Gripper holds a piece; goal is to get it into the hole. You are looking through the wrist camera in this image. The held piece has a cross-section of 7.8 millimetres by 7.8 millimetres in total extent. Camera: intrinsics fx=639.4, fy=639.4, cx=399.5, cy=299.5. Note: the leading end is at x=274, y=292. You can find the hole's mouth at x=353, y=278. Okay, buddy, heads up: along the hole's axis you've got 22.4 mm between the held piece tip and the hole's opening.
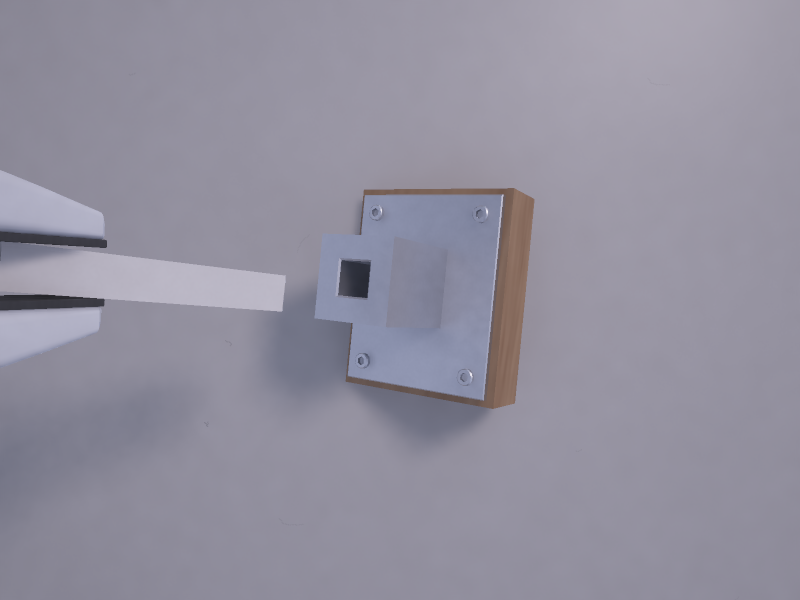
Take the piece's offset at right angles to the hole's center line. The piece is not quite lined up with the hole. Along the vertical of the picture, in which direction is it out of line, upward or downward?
Downward

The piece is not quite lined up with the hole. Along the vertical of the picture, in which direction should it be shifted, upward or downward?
Upward

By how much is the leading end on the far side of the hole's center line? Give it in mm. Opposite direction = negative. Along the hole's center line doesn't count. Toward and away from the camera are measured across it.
5

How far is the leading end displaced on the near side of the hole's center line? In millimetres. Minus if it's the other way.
-5

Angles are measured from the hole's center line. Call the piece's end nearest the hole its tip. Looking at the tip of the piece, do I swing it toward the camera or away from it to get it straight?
Away

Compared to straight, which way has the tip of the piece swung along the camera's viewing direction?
Toward the camera
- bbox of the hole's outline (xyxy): [336, 259, 369, 298]
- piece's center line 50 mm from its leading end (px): x=22, y=267
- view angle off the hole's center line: 36°
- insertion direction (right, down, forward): [0.52, 0.05, 0.85]
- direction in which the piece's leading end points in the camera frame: [0.68, 0.07, 0.73]
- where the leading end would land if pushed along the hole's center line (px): x=335, y=297
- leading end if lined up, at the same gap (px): x=292, y=270
